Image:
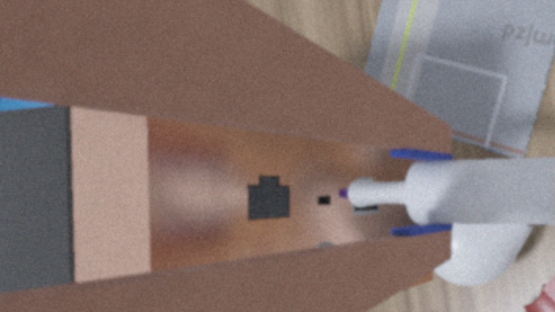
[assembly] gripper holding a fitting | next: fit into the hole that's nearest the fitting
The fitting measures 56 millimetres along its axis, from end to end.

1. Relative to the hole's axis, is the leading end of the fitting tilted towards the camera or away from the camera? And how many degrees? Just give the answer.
Towards, 3 degrees

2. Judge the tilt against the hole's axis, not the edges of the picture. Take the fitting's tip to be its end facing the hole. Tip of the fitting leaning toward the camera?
Yes

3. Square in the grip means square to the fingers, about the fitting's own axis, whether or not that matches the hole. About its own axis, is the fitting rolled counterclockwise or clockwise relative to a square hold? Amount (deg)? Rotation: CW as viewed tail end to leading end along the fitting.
Hard to tell from this view: probably between 22 degrees clockwise and 7 degrees counterclockwise. A closer look or another angle would help.

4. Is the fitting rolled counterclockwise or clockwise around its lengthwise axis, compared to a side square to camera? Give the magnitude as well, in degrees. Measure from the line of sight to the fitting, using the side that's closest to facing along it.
Unclear from this view: somewhere between 6 degrees clockwise and 23 degrees counterclockwise. I'd look again from closer, or from another side.

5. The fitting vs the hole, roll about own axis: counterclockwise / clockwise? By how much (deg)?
Can't tell exactly from this view: probably between 12 degrees clockwise and 17 degrees counterclockwise. A closer look or another angle would help.

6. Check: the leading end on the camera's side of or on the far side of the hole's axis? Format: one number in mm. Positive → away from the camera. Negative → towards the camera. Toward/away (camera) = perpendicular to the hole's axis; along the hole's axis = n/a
-4

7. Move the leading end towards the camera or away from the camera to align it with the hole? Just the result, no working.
Away
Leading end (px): (343, 193)
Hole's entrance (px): (324, 200)
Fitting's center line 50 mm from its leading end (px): (532, 191)
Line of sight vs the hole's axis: 51 degrees
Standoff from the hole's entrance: 9 mm
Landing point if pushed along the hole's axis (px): (313, 193)
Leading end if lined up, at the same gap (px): (353, 200)
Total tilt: 3 degrees
